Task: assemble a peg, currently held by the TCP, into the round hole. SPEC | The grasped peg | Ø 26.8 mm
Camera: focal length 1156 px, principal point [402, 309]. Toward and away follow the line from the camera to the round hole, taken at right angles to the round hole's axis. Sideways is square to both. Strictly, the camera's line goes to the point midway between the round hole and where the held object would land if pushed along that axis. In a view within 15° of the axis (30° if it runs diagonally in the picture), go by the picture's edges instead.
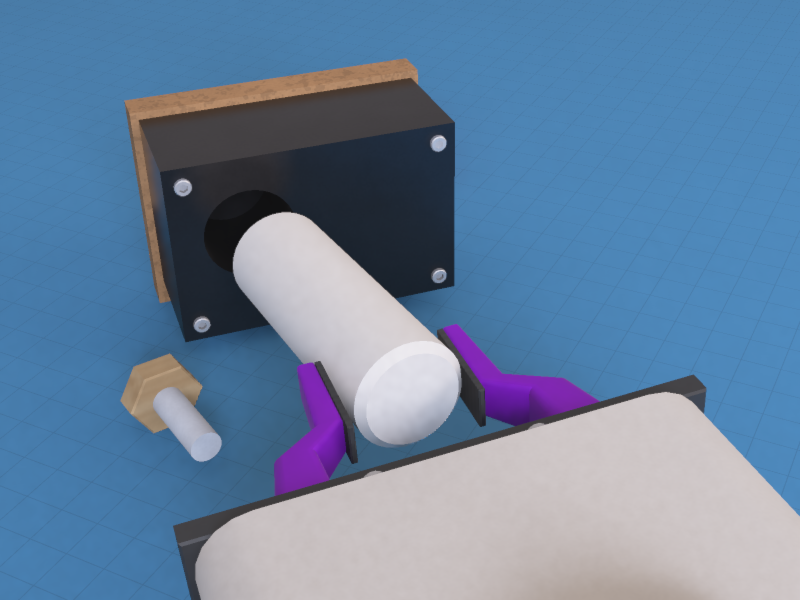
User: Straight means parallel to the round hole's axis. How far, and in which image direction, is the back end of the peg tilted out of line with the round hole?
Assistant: 8° to the right
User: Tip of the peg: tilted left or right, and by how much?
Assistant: Left by 8°
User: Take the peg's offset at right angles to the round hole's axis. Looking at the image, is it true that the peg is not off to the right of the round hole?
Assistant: No
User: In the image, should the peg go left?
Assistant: Yes
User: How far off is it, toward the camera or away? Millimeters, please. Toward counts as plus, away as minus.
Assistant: +2.7 mm
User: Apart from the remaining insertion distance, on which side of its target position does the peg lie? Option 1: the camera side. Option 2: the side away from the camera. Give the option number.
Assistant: 1
